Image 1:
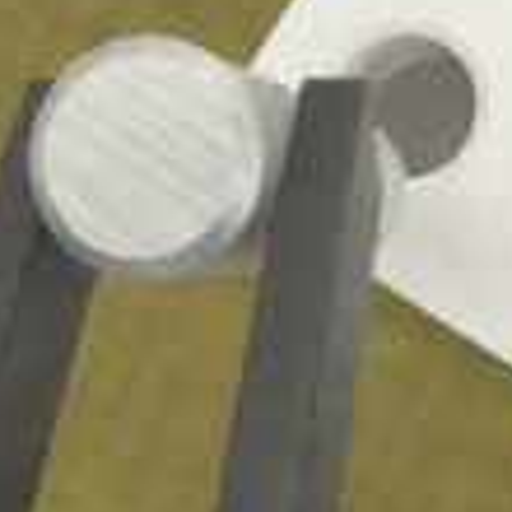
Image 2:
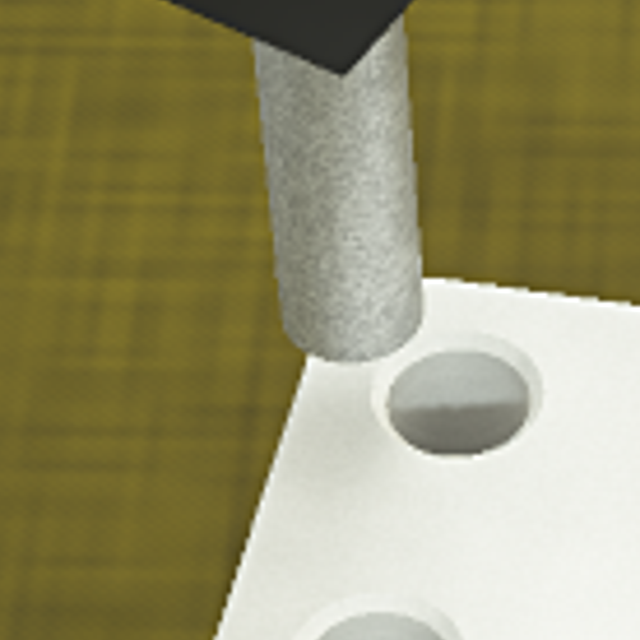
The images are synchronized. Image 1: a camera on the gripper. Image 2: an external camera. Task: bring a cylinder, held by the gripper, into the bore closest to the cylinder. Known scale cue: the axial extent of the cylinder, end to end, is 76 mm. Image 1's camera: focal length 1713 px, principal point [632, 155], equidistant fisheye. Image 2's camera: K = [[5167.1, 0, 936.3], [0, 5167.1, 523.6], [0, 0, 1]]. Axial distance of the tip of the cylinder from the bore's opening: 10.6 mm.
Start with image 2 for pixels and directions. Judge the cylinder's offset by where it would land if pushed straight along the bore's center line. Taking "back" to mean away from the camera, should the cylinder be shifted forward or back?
forward
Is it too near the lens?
No
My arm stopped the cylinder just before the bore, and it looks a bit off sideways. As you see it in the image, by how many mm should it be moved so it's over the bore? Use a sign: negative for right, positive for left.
-11.5 mm
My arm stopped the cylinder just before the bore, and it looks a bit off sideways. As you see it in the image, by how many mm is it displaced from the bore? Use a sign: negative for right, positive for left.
+11.5 mm
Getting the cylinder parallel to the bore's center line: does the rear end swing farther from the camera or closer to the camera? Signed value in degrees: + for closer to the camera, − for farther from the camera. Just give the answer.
0
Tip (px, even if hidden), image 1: [333, 189]
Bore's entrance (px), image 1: [402, 104]
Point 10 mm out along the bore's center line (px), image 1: [390, 97]
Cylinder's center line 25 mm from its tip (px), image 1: [287, 181]
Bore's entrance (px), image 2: [457, 393]
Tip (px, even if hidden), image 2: [353, 319]
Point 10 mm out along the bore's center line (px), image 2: [453, 336]
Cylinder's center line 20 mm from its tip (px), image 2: [343, 199]
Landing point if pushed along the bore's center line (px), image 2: [359, 380]
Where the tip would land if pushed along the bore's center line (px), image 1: [348, 191]
